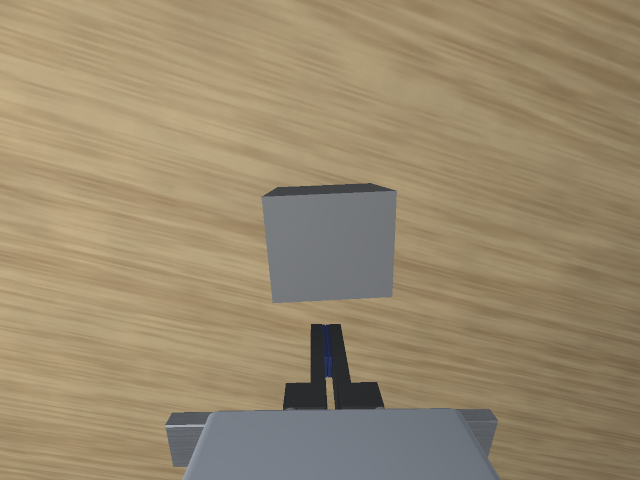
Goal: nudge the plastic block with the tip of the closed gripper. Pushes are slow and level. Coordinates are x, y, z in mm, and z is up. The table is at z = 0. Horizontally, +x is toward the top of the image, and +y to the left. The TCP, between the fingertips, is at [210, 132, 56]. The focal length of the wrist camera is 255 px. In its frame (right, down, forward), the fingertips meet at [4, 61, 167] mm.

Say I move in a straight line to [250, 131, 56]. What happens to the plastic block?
It slides along with almost no turn.

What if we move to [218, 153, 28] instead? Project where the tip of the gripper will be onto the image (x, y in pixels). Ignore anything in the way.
[295, 301]

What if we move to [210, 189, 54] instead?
[238, 332]

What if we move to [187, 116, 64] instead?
[351, 371]

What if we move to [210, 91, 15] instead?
[373, 300]

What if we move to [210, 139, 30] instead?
[315, 311]

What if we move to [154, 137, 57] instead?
[318, 402]
